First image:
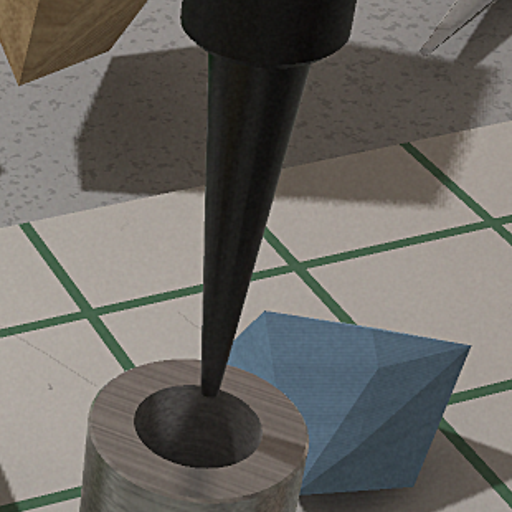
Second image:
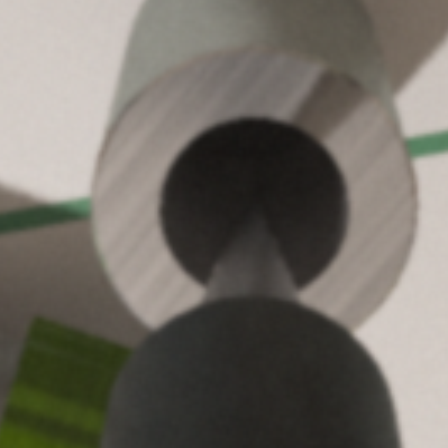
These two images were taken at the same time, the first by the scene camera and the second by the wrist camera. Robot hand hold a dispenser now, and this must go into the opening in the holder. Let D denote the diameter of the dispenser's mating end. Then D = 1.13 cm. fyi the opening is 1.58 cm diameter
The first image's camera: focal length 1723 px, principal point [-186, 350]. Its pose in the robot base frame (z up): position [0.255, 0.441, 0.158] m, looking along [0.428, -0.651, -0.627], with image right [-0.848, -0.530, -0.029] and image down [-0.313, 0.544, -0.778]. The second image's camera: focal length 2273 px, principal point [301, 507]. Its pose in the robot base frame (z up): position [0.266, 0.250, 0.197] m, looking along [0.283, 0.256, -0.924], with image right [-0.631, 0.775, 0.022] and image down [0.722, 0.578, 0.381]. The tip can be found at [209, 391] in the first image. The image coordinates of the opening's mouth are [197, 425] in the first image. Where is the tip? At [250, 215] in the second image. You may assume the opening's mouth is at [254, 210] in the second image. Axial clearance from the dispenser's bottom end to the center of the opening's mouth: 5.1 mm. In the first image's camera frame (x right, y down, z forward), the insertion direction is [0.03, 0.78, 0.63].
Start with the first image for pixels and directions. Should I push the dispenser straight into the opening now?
Yes. It's lined up and straight, so slide it straight in.
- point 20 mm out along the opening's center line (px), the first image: [216, 297]
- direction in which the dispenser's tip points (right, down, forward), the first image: [0.03, 0.78, 0.63]
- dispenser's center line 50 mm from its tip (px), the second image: [251, 432]
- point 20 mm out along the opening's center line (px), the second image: [255, 280]
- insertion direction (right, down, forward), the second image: [-0.02, -0.38, 0.92]
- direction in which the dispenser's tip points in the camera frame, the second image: [-0.02, -0.38, 0.92]
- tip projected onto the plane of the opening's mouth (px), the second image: [250, 198]
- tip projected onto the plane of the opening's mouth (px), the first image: [204, 423]
